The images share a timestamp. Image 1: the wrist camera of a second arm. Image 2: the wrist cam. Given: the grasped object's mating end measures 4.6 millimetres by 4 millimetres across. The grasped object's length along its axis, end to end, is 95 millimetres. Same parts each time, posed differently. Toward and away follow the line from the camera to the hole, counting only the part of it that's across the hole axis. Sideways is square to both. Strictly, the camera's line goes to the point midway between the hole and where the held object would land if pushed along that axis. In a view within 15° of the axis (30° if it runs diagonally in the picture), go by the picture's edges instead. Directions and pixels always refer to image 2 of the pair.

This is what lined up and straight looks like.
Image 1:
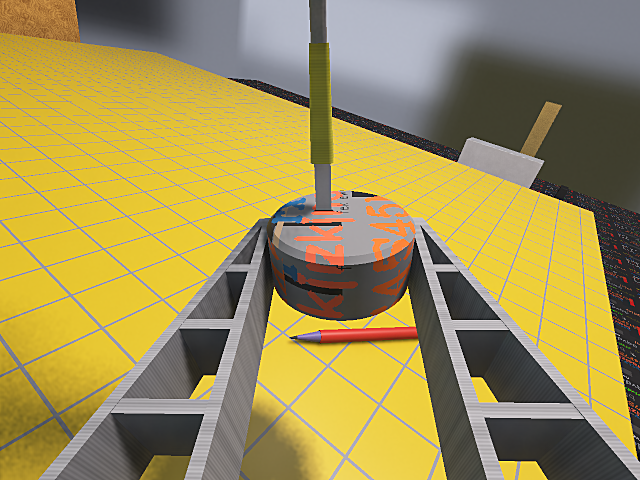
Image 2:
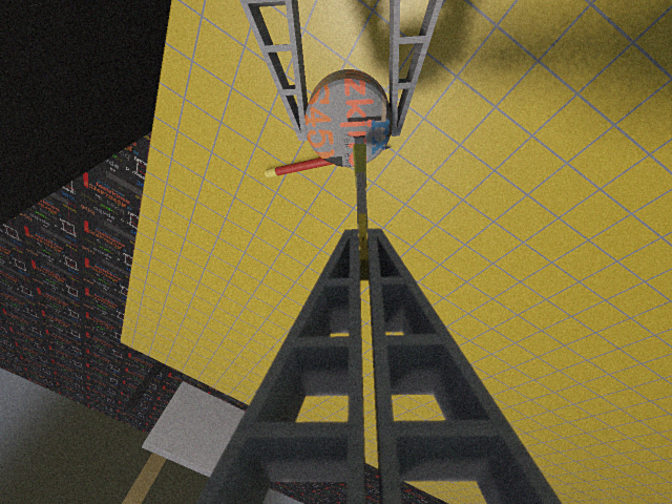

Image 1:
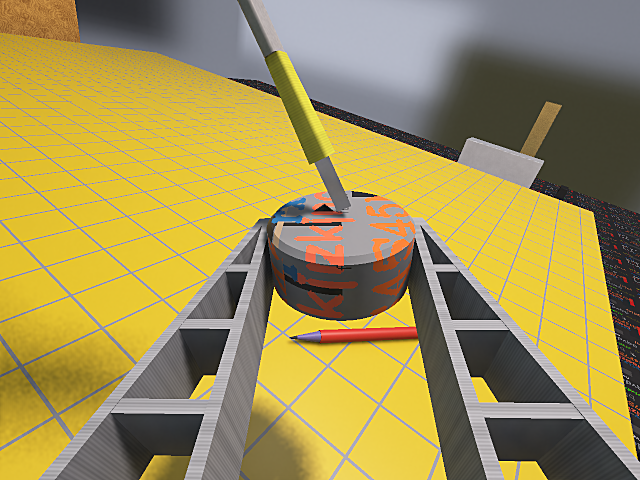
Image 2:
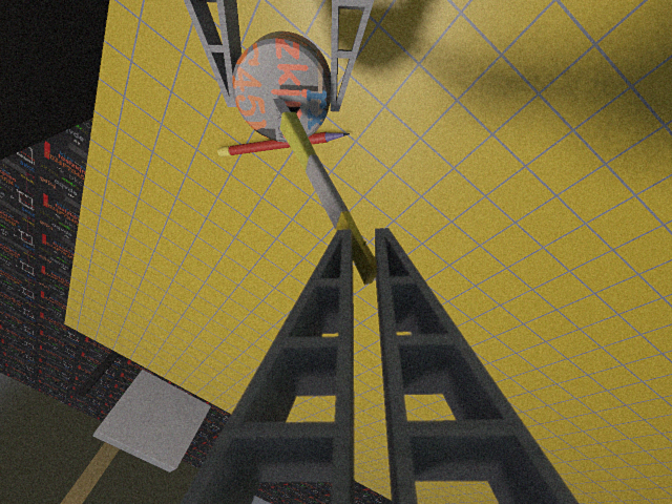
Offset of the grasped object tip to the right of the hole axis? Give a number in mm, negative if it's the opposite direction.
-8

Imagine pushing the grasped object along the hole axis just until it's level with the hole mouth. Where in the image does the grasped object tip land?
(278, 100)

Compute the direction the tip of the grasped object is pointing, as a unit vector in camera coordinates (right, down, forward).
[-0.39, -0.76, 0.51]

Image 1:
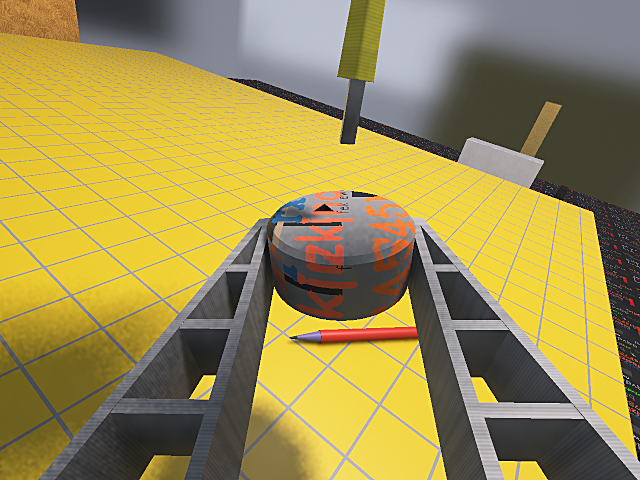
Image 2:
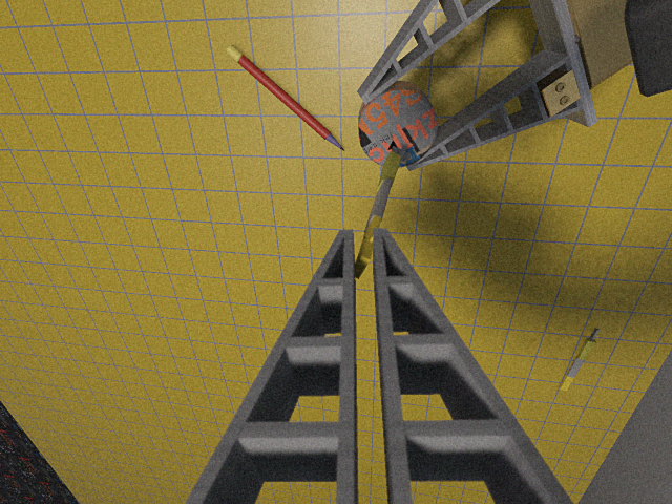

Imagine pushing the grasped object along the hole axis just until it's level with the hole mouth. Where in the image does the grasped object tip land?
(392, 134)

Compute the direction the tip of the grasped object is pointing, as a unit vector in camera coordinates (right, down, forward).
[0.22, -0.59, 0.78]

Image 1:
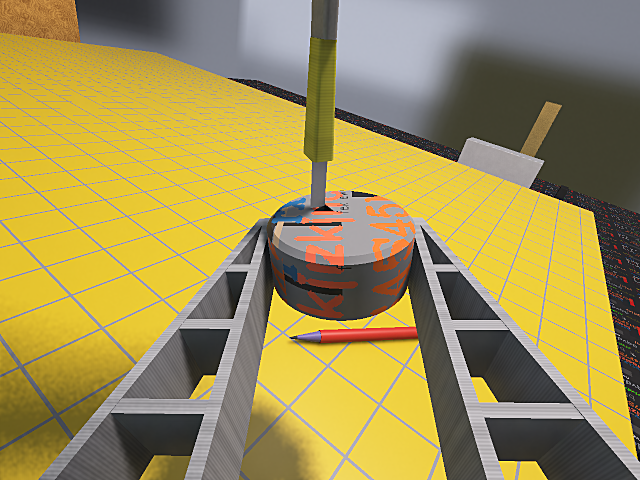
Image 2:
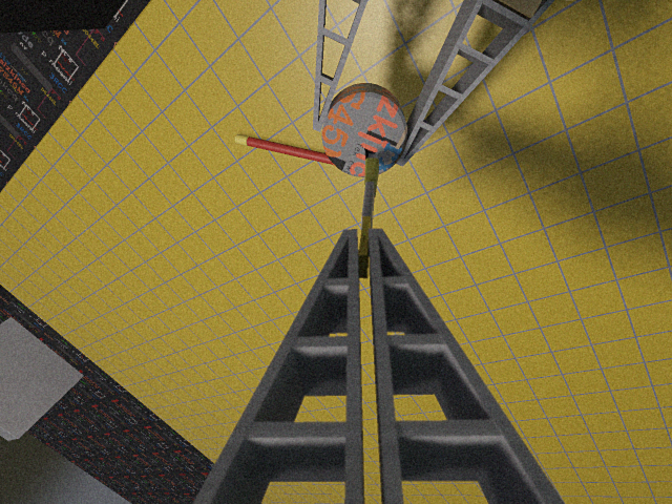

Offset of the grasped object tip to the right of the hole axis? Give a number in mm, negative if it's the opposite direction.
2

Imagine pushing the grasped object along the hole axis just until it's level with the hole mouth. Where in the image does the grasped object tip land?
(373, 155)

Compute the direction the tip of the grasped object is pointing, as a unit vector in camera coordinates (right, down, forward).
[0.10, -0.56, 0.82]

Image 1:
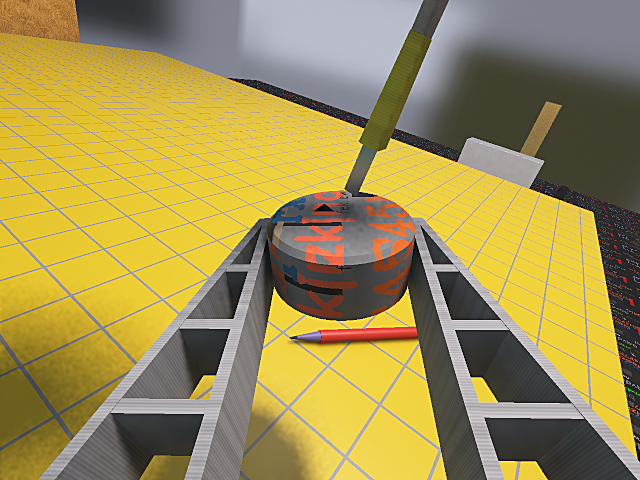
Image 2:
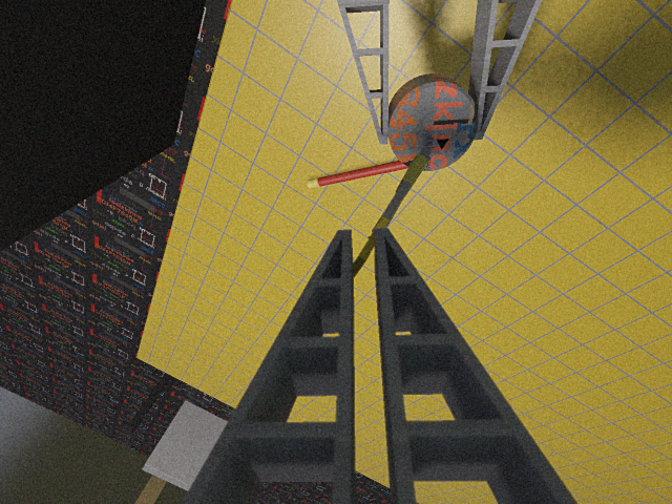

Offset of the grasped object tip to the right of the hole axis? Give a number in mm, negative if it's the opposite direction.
-9

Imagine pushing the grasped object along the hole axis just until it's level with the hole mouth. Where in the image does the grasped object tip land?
(424, 149)

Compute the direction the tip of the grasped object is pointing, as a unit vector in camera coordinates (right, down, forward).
[0.38, -0.56, 0.74]
